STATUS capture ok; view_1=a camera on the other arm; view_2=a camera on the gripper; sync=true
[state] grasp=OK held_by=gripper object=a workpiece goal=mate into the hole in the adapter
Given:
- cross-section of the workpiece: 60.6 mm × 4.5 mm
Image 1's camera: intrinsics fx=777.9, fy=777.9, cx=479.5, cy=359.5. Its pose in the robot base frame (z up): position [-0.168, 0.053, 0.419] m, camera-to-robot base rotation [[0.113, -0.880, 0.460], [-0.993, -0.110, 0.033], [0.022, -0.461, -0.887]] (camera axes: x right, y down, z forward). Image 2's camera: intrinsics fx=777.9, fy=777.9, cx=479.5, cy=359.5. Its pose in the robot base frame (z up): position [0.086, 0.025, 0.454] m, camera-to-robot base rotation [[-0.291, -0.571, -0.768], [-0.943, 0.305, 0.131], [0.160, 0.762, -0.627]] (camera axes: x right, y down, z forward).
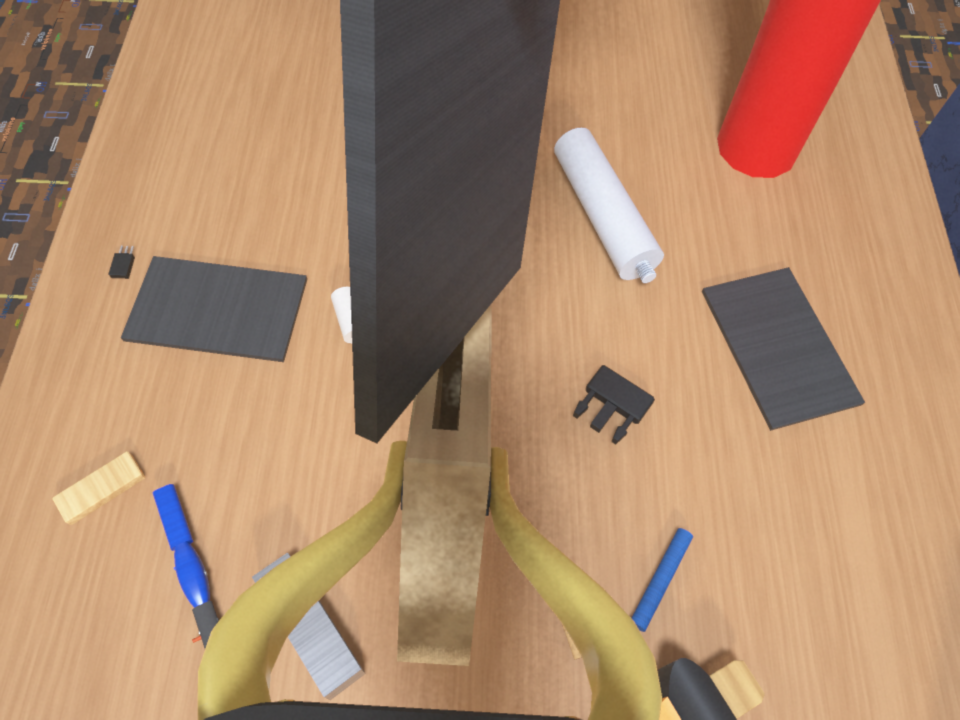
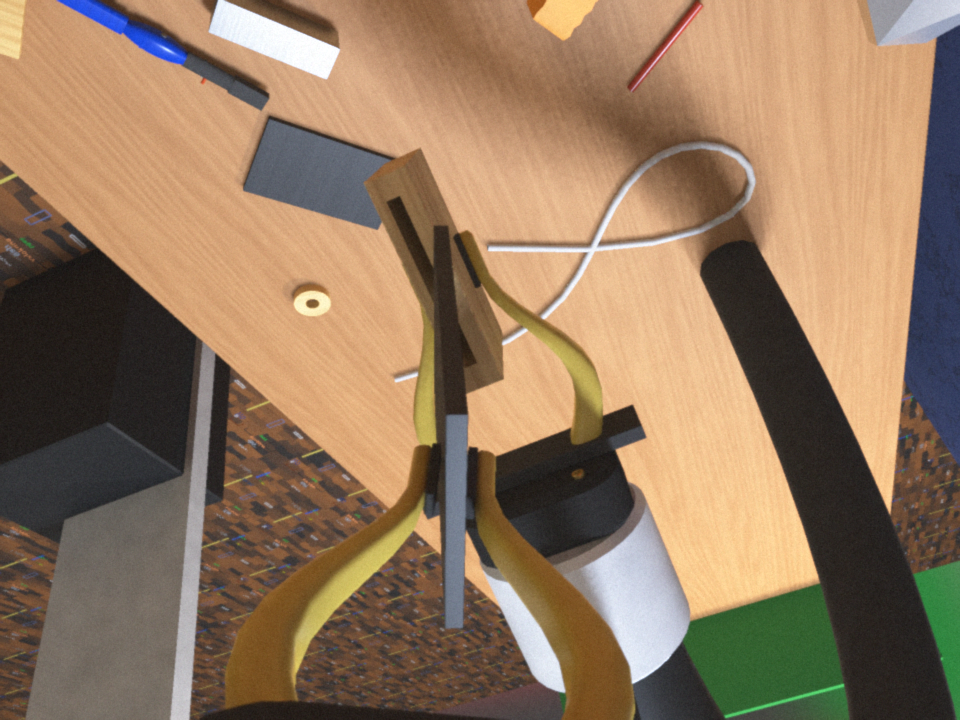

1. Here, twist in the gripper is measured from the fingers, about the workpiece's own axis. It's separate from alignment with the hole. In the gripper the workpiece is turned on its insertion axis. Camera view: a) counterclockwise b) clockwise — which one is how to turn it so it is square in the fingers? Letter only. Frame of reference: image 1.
b
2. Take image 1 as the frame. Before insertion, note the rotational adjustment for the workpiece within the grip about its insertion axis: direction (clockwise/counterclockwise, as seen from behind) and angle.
Clockwise, 4°
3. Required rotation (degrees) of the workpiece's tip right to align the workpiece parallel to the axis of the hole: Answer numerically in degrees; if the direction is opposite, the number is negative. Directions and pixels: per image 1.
1
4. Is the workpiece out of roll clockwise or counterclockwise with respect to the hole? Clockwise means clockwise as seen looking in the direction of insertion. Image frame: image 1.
Clockwise
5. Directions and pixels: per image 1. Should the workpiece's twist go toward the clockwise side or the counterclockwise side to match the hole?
counterclockwise
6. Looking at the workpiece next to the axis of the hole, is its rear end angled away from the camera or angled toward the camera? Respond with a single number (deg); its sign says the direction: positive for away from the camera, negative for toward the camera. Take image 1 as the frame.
-11
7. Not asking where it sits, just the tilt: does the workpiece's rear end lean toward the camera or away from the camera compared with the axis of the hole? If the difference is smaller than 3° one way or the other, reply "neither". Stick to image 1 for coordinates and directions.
Toward
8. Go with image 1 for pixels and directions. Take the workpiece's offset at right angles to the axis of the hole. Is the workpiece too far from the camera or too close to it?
Too close to the camera, by 8.3 mm.
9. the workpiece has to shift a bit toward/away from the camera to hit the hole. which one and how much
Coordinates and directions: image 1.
away, 8.3 mm
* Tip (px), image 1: (448, 340)
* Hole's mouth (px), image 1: (452, 344)
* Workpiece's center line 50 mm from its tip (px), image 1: (467, 101)
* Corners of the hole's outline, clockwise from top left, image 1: (448, 281), (468, 283), (458, 430), (431, 428)
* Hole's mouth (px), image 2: (433, 285)
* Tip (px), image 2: (440, 314)
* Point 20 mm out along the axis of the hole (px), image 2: (428, 302)
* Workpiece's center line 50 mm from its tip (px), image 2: (446, 400)
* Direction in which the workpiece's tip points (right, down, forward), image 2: [-0.07, -0.51, 0.86]
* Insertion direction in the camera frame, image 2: [0.02, -0.35, 0.94]
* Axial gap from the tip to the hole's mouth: 0.56 cm
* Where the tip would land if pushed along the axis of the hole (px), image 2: (441, 309)
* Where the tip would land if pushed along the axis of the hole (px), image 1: (447, 364)
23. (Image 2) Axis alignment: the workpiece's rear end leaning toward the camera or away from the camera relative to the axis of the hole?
Away
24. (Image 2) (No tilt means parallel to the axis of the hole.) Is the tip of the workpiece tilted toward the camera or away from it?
toward
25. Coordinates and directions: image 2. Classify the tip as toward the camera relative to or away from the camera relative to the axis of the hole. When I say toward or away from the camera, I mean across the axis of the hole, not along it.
Away
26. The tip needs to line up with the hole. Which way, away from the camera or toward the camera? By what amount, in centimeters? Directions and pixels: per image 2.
Toward, 0.71 cm
